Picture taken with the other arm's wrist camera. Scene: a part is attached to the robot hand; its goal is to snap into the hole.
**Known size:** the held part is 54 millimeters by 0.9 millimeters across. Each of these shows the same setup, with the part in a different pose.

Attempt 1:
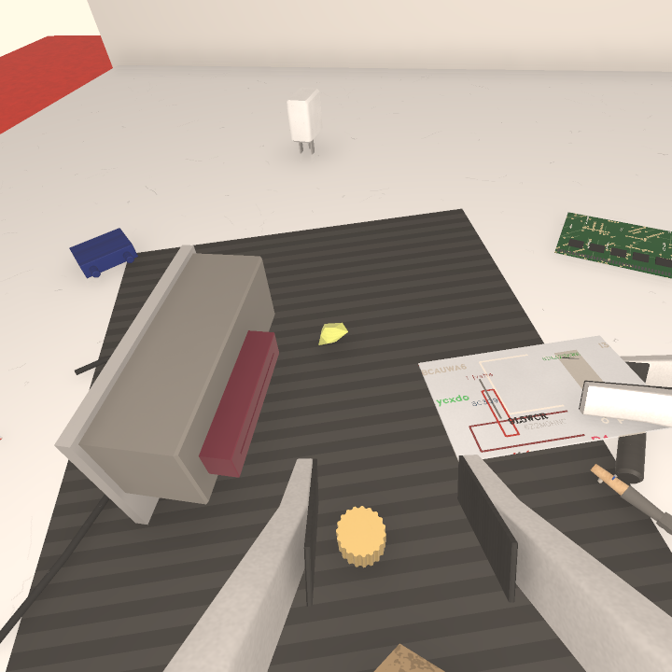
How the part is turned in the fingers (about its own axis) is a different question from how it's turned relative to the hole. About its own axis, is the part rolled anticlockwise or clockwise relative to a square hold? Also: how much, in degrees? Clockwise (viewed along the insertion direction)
anticlockwise, 24 degrees
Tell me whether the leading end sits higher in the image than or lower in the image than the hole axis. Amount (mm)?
higher, 4 mm
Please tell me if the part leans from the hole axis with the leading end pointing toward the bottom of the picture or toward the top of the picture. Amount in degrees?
down, 14 degrees
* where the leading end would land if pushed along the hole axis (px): [255, 390]
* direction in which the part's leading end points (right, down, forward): [-0.99, 0.15, -0.04]
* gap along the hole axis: 78 mm

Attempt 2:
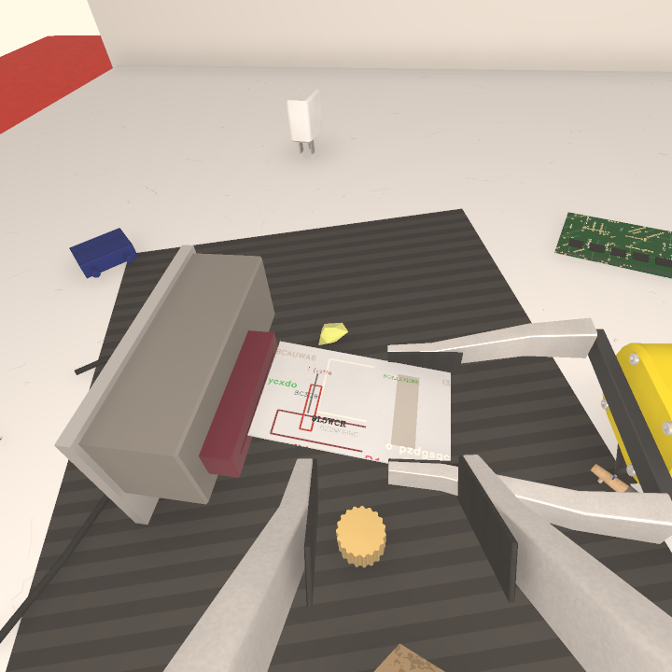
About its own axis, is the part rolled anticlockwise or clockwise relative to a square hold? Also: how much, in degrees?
anticlockwise, 1 degree
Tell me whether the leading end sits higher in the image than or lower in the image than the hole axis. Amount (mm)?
higher, 7 mm
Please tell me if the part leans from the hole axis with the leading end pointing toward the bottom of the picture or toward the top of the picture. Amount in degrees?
up, 5 degrees
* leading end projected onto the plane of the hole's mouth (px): [263, 384]
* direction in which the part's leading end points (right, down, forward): [-0.98, -0.18, 0.06]
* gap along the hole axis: 1 mm

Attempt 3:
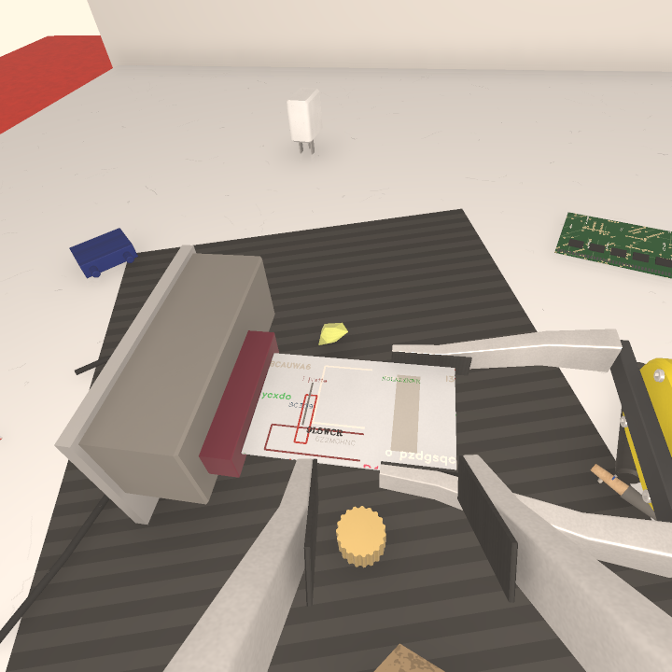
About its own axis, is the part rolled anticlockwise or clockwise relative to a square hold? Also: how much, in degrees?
0 degrees
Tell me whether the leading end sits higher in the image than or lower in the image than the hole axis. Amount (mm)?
0 mm
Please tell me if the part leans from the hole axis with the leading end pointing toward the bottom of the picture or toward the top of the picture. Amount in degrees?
0 degrees
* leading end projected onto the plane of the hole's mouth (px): [258, 399]
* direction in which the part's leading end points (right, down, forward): [-0.98, -0.07, 0.17]
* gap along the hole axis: 0 mm

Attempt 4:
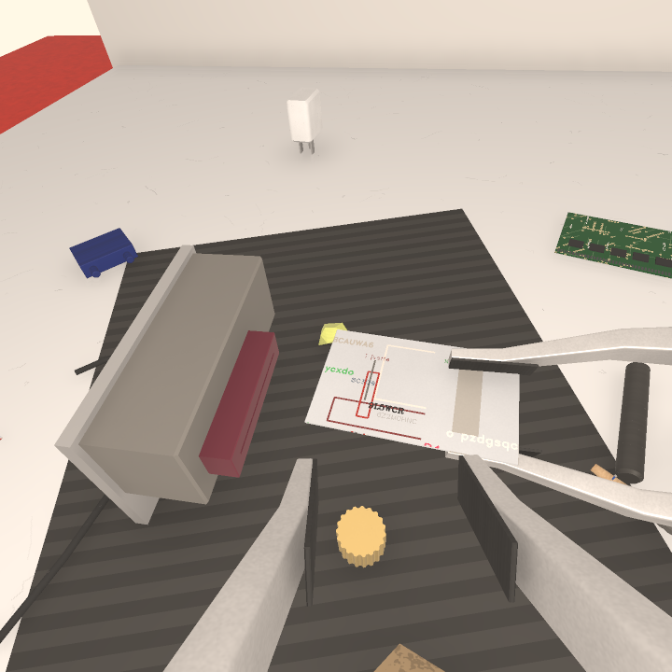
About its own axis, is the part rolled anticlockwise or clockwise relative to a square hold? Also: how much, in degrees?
clockwise, 19 degrees
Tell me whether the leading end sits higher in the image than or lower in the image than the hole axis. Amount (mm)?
higher, 15 mm
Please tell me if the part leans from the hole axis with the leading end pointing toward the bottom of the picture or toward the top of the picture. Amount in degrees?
up, 5 degrees
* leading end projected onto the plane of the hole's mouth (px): [267, 367]
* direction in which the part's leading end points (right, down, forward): [-0.96, -0.15, 0.24]
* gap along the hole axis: 26 mm

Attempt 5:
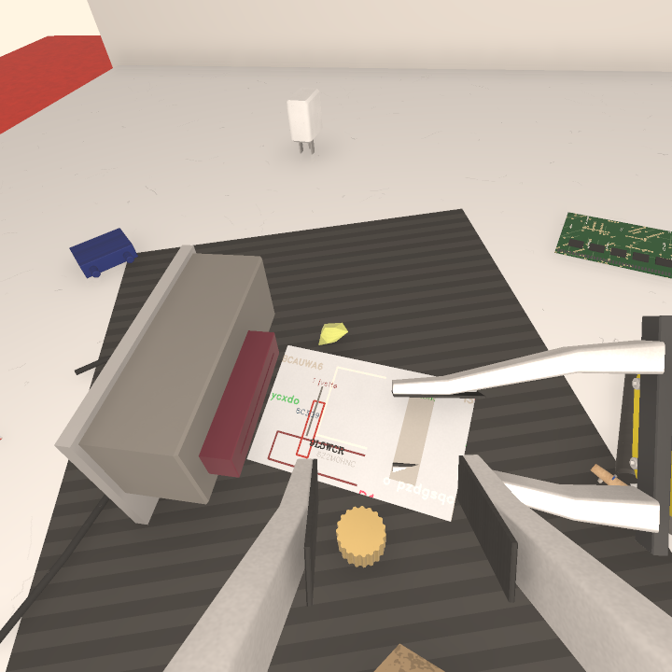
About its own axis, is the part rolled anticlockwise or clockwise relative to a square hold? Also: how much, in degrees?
clockwise, 26 degrees
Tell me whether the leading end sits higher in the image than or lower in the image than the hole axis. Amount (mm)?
0 mm
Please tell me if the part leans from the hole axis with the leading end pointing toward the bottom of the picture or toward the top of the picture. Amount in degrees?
up, 8 degrees
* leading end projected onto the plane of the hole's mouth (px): [258, 398]
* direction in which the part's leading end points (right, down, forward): [-0.93, -0.19, 0.31]
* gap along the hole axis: 5 mm

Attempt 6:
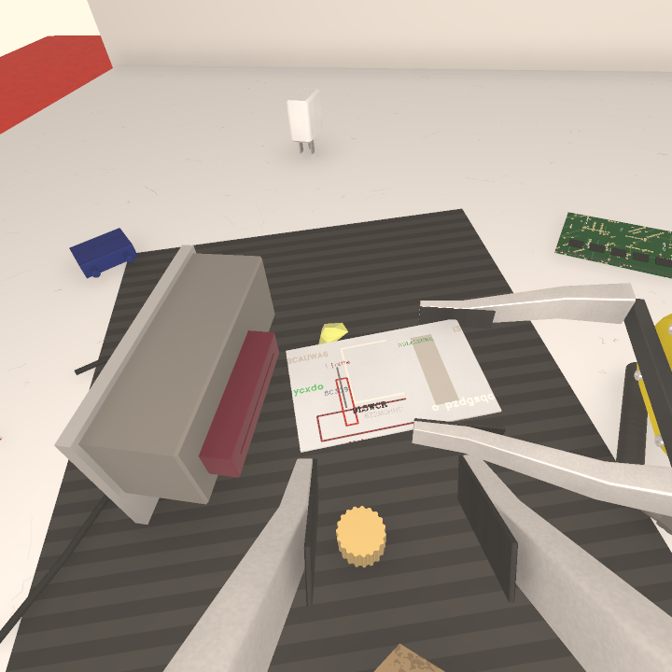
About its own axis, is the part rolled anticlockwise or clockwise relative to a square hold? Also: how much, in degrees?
0 degrees
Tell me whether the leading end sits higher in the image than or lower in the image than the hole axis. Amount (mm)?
higher, 2 mm
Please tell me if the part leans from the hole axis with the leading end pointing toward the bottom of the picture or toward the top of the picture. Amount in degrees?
down, 17 degrees
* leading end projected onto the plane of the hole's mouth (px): [260, 394]
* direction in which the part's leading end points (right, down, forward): [-0.98, 0.19, -0.05]
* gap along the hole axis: 15 mm

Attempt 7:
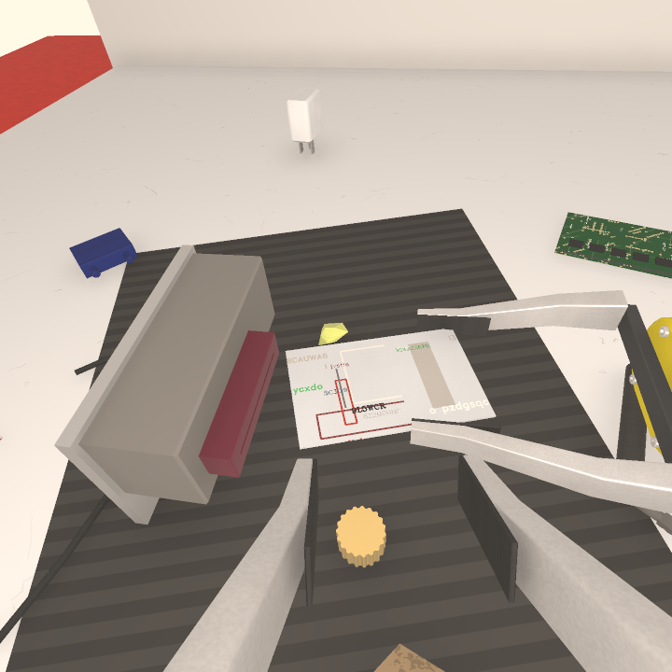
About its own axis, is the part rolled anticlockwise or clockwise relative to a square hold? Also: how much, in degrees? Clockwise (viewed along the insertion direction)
clockwise, 1 degree
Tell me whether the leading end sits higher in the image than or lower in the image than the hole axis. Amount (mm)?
higher, 3 mm
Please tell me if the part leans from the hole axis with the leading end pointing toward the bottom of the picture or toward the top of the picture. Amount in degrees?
down, 14 degrees
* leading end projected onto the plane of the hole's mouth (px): [261, 392]
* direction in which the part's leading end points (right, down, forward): [-0.98, 0.14, -0.12]
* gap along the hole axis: 14 mm

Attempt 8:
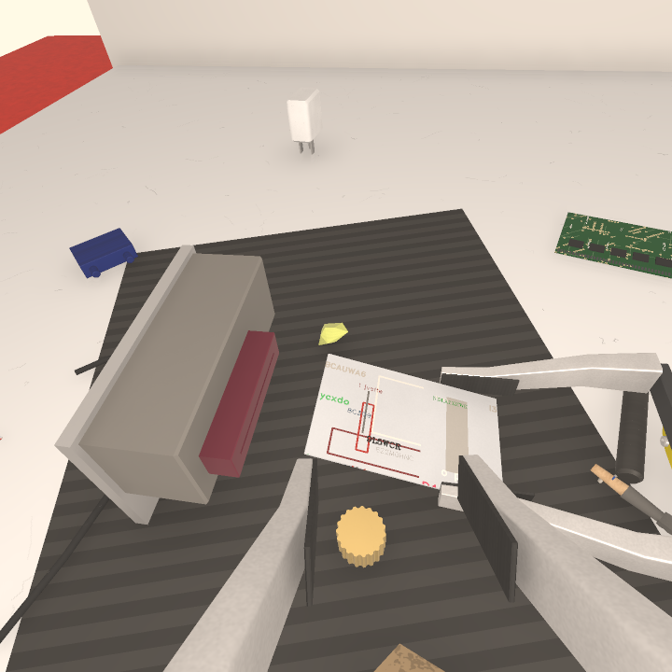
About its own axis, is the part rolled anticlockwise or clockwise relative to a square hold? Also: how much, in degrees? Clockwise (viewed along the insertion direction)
0 degrees
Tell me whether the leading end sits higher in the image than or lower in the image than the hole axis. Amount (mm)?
higher, 2 mm
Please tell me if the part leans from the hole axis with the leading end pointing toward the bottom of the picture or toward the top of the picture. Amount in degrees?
up, 9 degrees
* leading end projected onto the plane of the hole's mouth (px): [261, 393]
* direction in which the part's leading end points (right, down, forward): [-0.96, -0.26, -0.03]
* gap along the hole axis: 26 mm
